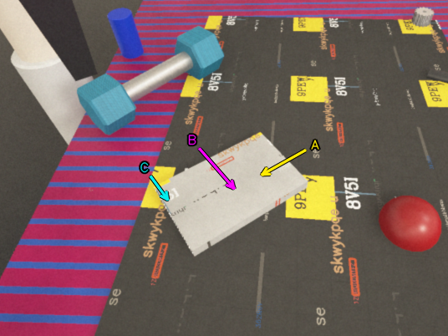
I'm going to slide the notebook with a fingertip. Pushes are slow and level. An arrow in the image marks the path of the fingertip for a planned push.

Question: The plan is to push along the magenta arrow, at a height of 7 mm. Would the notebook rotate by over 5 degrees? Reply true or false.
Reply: false
